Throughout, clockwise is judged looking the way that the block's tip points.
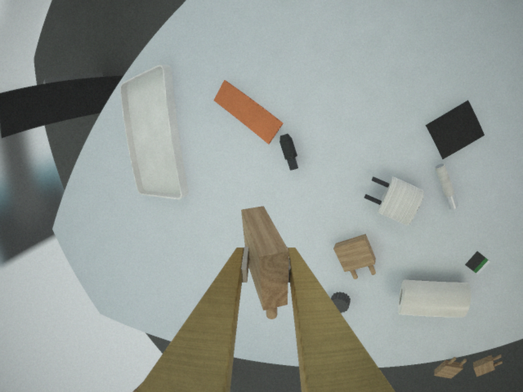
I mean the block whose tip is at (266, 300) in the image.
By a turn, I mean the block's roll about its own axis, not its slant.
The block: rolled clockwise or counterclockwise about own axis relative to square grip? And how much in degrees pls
15° counterclockwise
